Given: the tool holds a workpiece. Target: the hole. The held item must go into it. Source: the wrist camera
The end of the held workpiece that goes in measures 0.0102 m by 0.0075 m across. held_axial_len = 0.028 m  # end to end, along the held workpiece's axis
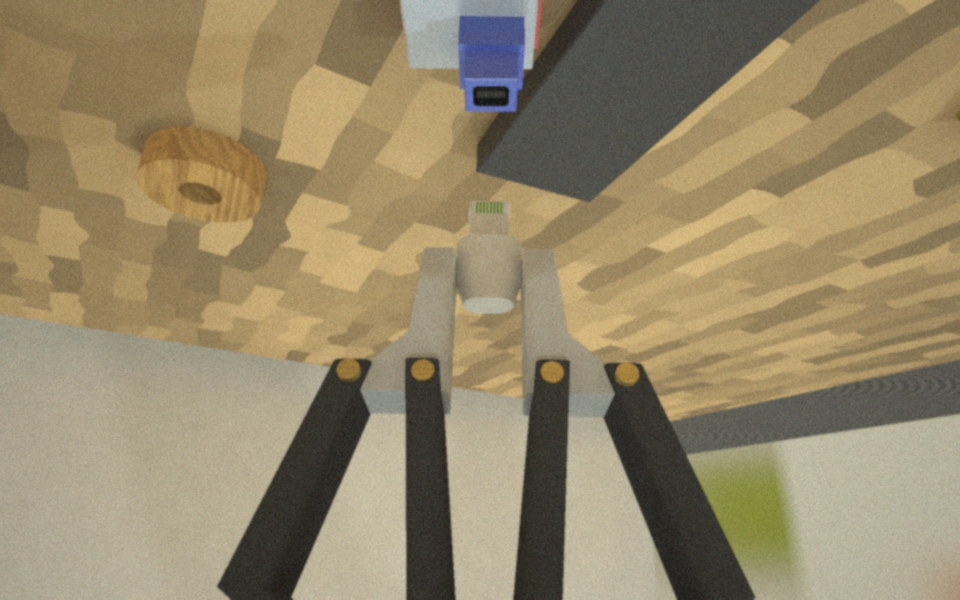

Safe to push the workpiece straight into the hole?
Yes. It's lined up and straight, so guide it straight in.

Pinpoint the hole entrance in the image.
[490, 96]

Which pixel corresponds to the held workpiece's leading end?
[489, 209]

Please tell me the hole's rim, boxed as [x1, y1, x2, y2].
[472, 85, 509, 106]

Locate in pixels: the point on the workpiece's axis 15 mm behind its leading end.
[488, 258]

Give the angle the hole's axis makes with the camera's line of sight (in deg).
43°

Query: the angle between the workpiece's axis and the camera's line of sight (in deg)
53°

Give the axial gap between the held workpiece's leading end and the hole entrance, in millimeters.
40.0 mm

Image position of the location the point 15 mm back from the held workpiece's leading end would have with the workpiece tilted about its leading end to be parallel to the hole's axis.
[488, 259]

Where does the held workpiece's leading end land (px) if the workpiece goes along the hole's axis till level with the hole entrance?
[490, 96]

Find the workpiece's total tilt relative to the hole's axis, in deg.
0°
